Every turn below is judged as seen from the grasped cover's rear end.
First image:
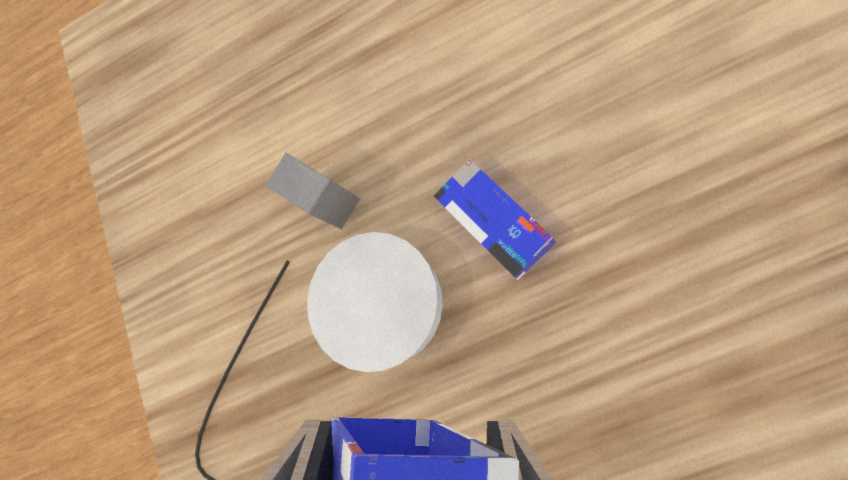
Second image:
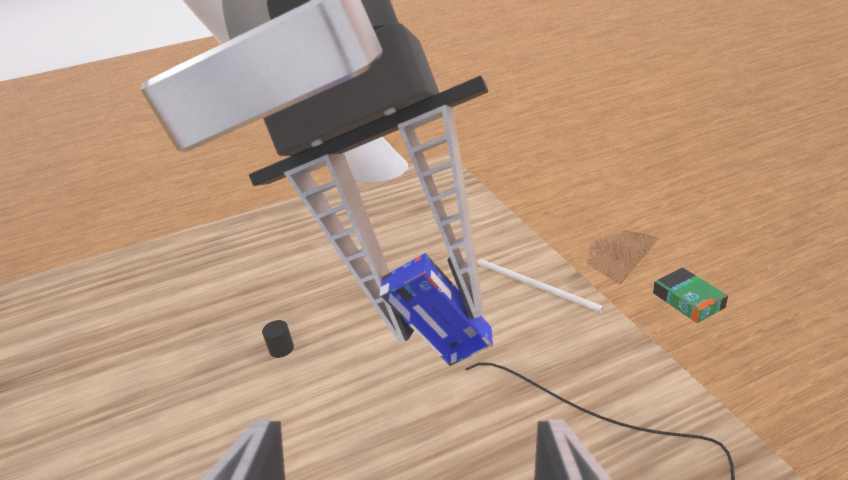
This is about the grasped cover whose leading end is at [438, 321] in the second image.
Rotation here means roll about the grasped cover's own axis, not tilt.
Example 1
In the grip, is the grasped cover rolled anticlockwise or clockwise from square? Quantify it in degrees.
clockwise, 12 degrees
